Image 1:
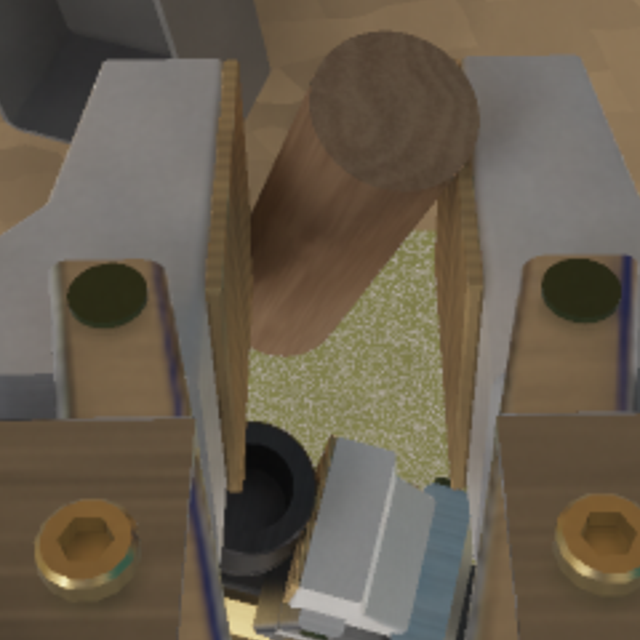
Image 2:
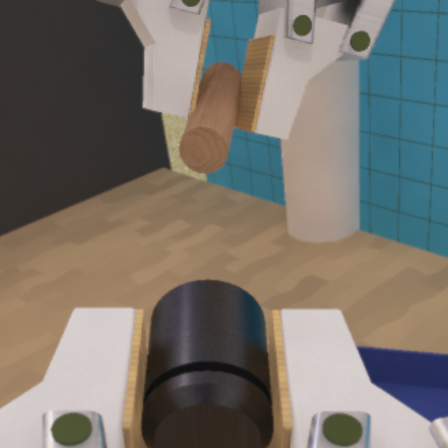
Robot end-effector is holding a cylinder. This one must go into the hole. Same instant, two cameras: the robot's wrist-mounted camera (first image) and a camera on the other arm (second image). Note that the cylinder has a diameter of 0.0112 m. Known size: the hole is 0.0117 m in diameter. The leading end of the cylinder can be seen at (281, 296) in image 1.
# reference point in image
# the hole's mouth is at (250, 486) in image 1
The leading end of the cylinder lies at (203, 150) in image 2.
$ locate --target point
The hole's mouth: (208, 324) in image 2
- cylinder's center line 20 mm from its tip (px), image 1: (327, 220)
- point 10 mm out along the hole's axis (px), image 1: (253, 472)
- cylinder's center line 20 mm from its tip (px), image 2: (213, 115)
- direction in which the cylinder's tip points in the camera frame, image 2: [-0.10, 0.67, -0.73]
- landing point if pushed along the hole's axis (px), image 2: (200, 348)
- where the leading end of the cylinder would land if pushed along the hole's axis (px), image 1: (251, 448)
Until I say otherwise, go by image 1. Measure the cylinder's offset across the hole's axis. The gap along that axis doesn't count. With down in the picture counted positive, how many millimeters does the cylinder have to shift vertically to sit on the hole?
5.1 mm
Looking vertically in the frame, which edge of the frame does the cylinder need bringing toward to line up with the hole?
The bottom edge
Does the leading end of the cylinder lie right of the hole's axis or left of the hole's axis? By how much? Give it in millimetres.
0.0 mm
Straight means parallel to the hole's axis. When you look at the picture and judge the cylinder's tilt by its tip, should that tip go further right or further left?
The tip should go further right.
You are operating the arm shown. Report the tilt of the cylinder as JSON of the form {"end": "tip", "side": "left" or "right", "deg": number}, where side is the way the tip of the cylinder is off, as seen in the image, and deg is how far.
{"end": "tip", "side": "left", "deg": 6.8}
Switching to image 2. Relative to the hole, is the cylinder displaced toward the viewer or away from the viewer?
Away from the viewer
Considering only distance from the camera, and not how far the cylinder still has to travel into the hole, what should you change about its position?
Move it closer to the camera
